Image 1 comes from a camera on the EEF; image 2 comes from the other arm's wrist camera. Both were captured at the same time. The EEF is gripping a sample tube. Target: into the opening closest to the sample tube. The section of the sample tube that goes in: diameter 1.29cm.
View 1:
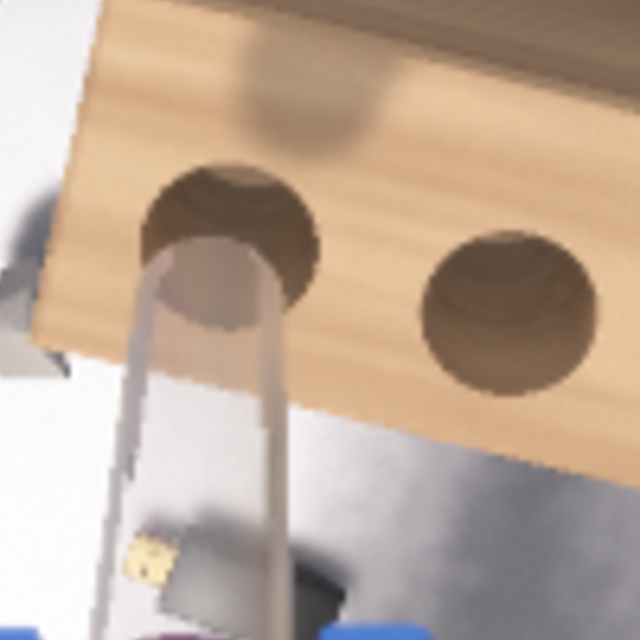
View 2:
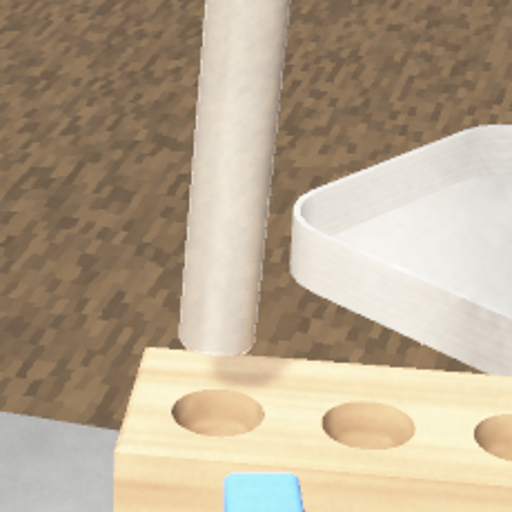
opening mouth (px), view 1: [229, 248]
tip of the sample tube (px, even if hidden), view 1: [209, 303]
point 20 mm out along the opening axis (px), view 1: [213, 331]
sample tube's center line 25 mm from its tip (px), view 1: [202, 411]
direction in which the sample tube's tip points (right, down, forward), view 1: [0.00, -0.45, 0.90]
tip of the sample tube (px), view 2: [216, 343]
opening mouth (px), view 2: [218, 412]
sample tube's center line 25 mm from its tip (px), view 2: [229, 204]
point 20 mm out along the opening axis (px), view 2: [222, 309]
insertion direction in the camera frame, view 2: [-0.02, 0.84, 0.55]
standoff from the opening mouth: 14 mm
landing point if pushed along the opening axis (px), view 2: [213, 412]
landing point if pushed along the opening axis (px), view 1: [220, 248]

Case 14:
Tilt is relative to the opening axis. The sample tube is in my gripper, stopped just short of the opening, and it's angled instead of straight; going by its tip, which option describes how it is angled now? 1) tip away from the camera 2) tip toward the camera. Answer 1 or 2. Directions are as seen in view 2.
2

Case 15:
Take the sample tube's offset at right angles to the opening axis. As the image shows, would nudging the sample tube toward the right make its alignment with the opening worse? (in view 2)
No

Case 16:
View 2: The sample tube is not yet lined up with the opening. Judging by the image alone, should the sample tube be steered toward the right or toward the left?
Toward the right

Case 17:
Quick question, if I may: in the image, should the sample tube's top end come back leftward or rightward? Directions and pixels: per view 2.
It should come back 2.7° leftward.

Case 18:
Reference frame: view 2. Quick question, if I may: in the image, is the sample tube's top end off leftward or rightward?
It is off 2.7° rightward.

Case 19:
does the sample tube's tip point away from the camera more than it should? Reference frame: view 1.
yes

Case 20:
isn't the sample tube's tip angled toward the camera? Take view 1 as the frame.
no
